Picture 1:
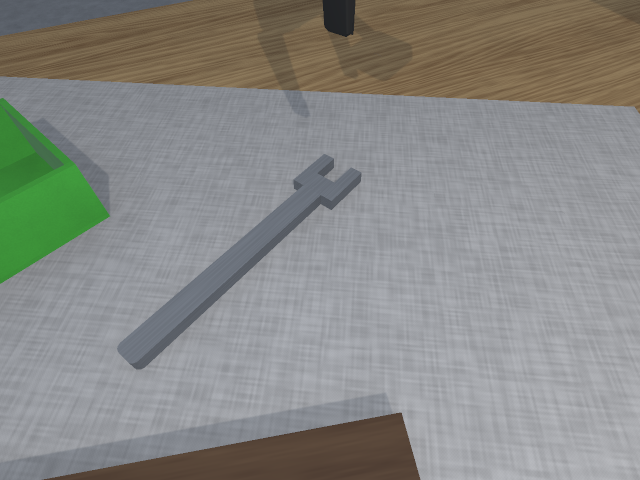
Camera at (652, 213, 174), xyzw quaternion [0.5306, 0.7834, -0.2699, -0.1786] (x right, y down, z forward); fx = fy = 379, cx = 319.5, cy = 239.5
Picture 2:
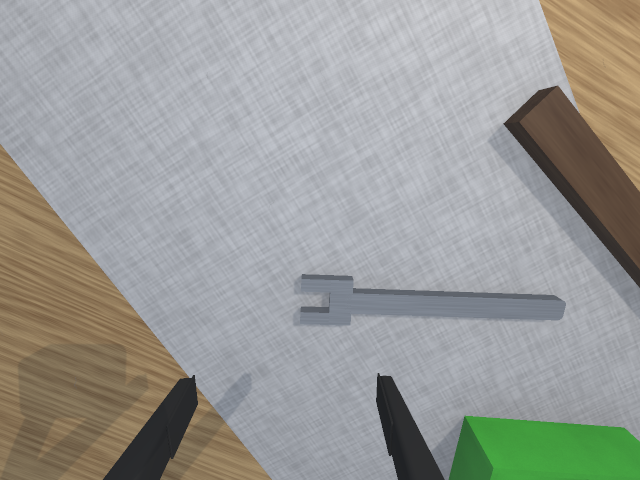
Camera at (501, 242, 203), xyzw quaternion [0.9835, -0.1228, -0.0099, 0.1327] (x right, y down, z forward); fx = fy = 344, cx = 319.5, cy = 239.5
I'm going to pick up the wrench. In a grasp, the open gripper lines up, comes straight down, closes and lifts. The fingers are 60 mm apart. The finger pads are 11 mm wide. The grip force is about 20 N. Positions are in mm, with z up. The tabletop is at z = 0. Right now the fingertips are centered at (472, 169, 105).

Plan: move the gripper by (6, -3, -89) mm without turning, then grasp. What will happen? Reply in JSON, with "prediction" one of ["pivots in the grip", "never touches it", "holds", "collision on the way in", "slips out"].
{"prediction": "never touches it"}

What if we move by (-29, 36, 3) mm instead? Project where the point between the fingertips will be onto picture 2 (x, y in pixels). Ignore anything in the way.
(162, 316)

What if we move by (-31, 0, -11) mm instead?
(206, 387)

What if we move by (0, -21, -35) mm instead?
(305, 374)

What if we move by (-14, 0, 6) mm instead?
(244, 409)
